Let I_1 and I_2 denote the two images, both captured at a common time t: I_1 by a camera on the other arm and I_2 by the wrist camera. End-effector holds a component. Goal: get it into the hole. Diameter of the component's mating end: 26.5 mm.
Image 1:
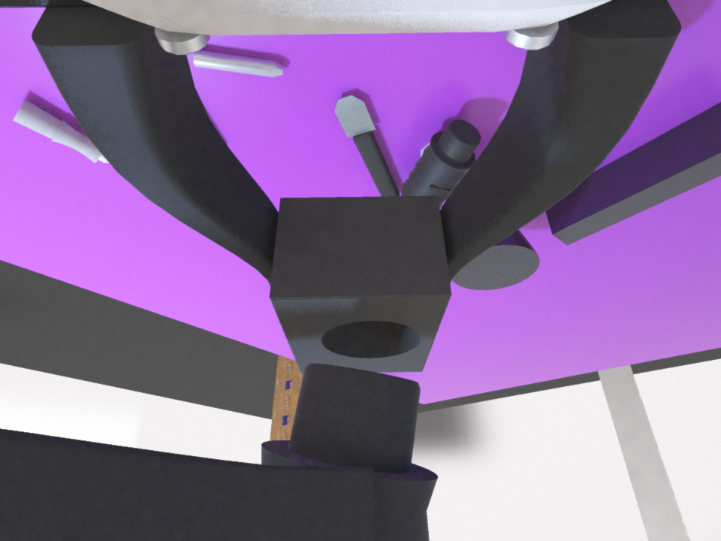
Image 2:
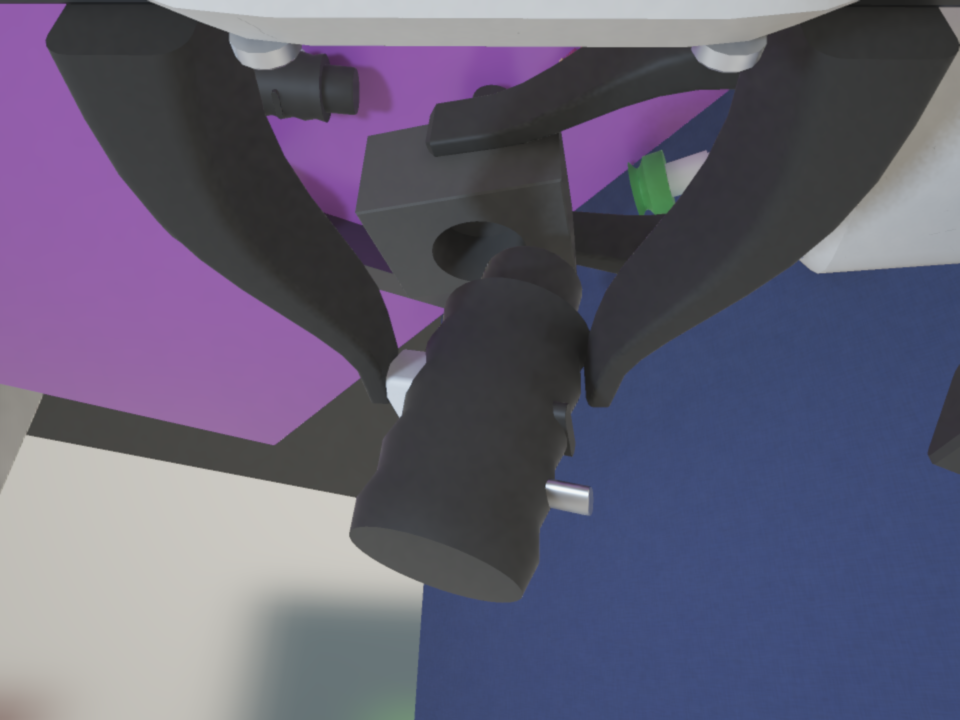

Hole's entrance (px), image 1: [371, 341]
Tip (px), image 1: [363, 373]
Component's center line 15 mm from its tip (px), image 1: [351, 443]
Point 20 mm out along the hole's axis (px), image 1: [373, 416]
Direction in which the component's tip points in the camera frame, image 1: [0.17, -0.94, 0.29]
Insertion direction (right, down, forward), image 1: [-0.01, -0.86, 0.52]
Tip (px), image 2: [533, 282]
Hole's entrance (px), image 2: [479, 253]
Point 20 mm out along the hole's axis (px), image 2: [478, 312]
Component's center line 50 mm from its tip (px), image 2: [476, 444]
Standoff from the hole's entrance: 13.9 mm
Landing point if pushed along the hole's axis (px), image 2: [532, 240]
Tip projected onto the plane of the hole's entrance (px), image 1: [362, 317]

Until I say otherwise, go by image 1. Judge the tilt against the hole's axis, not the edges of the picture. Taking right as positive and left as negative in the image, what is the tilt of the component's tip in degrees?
11°

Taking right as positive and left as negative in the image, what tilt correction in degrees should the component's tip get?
-11°

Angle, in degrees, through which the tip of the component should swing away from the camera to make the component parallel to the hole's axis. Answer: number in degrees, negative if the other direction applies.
+14

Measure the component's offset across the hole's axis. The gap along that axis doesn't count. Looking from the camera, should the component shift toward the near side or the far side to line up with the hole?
Far side

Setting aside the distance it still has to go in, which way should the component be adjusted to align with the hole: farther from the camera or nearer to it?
Farther
